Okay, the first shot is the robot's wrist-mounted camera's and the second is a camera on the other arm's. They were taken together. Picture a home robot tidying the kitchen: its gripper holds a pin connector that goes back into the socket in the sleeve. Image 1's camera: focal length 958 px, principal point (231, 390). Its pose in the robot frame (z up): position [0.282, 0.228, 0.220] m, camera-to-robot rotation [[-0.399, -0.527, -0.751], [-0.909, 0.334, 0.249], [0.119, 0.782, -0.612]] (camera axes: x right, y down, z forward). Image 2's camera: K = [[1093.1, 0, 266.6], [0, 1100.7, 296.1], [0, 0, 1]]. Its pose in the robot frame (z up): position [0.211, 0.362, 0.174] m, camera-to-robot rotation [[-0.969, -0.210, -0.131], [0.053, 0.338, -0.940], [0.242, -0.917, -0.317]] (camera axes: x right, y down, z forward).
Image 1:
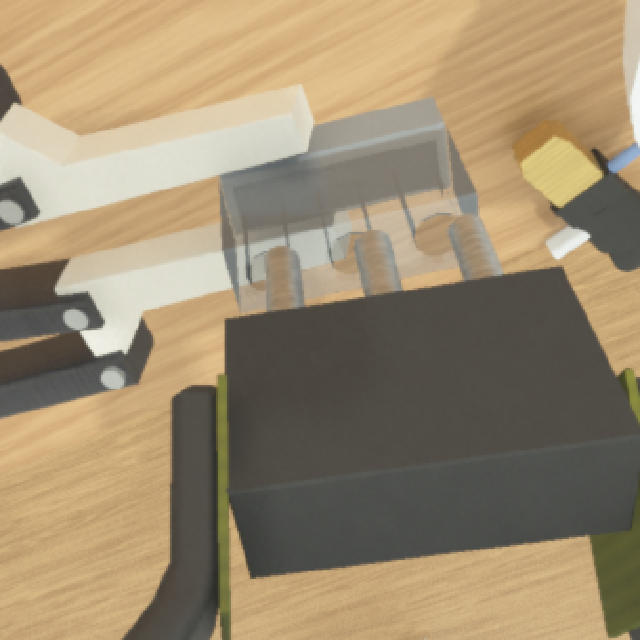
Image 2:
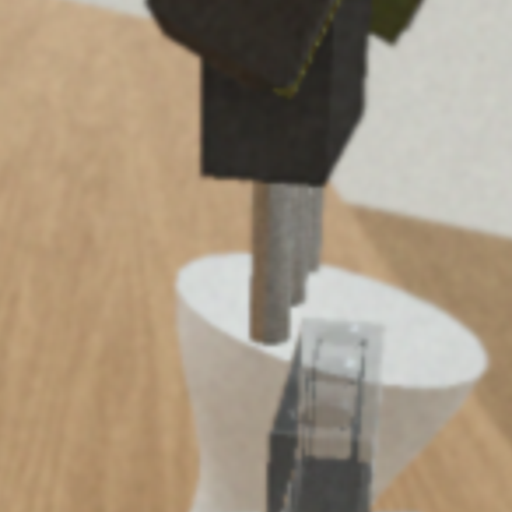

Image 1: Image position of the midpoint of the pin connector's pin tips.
(372, 245)

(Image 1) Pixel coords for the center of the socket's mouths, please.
(353, 257)

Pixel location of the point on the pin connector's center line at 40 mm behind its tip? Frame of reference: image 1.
(423, 464)

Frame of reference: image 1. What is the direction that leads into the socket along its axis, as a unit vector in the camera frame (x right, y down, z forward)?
[-0.03, -0.65, 0.76]

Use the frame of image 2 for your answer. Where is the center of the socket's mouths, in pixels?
(333, 369)

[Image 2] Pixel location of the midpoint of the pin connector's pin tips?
(287, 300)

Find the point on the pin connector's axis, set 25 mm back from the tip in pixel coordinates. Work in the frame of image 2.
(294, 95)

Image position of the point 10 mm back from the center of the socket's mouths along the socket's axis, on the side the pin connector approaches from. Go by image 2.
(338, 292)

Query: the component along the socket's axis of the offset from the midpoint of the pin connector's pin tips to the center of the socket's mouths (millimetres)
8 mm

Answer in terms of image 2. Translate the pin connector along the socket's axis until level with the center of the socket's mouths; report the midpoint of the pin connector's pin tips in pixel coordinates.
(285, 357)

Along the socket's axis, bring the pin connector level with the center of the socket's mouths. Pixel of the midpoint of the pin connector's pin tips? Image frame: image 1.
(364, 215)

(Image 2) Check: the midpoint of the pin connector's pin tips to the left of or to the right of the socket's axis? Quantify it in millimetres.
left, 6 mm

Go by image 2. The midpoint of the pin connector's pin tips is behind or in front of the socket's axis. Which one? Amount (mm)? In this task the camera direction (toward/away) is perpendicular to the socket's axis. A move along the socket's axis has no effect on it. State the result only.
behind, 3 mm

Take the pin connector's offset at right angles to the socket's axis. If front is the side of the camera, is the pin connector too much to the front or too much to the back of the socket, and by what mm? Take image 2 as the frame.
Too much to the back, 3 mm.

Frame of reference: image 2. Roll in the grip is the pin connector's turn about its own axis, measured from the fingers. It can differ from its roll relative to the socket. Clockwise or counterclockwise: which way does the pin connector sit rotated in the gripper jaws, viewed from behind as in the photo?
Counterclockwise

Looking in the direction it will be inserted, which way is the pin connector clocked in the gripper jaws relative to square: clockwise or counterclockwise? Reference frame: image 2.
Counterclockwise

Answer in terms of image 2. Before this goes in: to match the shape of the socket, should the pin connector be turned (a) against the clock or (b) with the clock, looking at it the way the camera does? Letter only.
a

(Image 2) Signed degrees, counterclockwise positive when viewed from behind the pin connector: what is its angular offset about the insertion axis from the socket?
-3
